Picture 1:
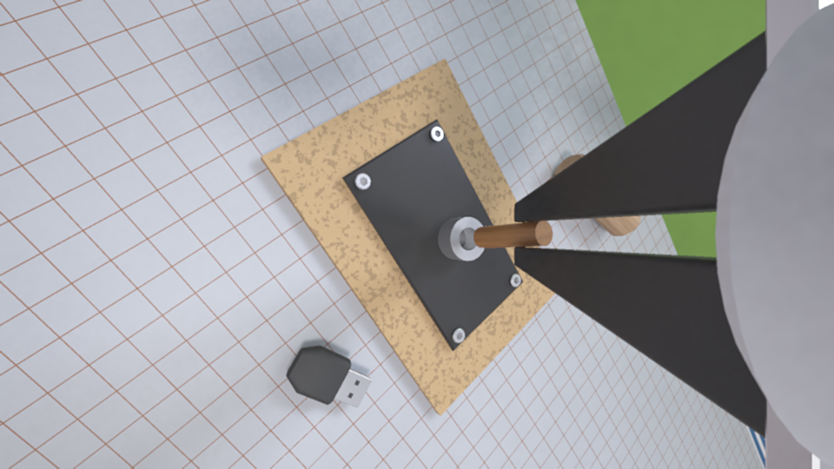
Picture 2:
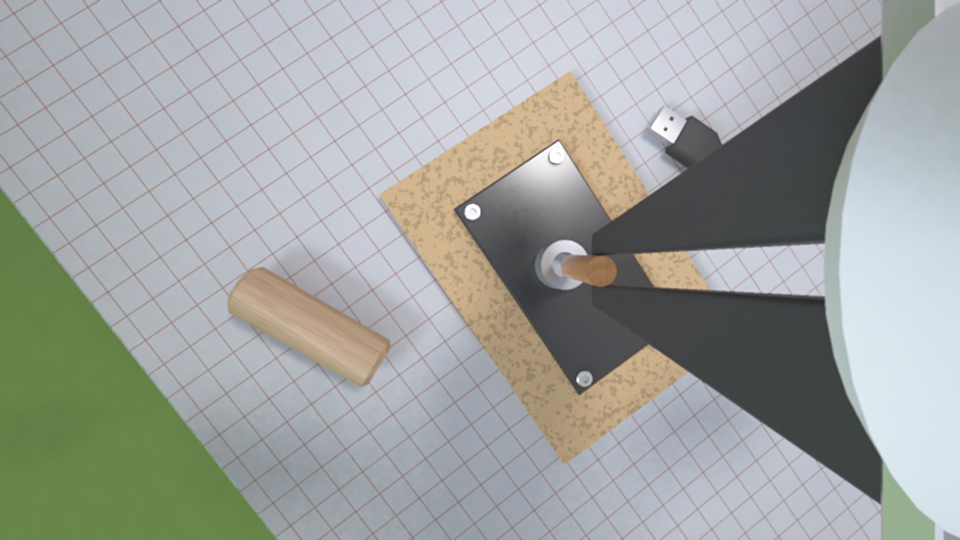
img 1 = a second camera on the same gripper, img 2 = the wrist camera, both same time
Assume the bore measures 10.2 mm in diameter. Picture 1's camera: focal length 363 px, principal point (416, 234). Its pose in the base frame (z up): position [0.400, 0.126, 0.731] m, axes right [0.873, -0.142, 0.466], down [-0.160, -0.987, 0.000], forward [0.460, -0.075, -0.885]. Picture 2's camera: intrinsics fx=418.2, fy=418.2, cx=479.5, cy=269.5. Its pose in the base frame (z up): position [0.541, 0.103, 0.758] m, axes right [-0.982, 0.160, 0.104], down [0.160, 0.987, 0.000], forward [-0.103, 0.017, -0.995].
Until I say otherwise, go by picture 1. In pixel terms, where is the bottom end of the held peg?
(481, 237)

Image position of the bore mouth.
(468, 238)

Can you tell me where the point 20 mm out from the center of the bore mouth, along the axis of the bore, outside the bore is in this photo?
(499, 239)

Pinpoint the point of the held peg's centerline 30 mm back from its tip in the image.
(540, 233)

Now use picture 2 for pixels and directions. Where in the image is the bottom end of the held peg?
(572, 266)

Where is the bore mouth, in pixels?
(565, 264)

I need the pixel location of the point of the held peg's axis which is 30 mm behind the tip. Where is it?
(599, 271)

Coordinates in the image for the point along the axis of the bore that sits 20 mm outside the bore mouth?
(583, 264)

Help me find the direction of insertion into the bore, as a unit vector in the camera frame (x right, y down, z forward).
[-0.10, 0.00, 0.99]

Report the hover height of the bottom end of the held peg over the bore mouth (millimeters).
8.9 mm

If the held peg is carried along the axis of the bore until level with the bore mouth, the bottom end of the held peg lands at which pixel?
(565, 266)

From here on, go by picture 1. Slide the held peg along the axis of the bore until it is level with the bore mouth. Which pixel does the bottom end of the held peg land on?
(468, 237)

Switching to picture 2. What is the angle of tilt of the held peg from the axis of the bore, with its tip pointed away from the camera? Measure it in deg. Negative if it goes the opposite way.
3.7

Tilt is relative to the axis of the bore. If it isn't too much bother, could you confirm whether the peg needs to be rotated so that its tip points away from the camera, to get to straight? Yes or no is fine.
No

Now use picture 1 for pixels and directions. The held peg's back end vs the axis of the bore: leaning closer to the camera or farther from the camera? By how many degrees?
Farther, 3.5 degrees

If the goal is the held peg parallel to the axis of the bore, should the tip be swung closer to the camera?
No
